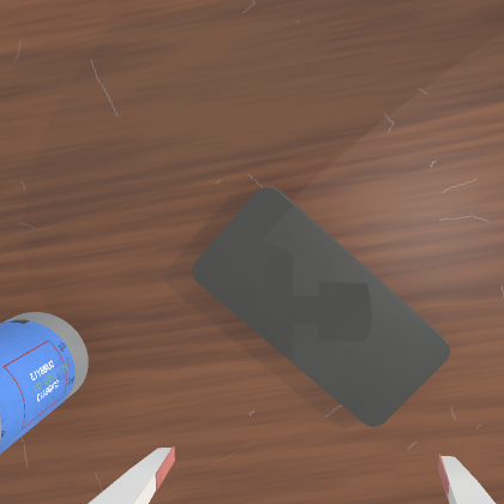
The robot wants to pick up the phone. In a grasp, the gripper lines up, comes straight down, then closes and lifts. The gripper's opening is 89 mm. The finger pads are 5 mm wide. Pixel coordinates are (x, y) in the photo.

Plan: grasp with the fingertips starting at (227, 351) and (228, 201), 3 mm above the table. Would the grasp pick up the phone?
No.
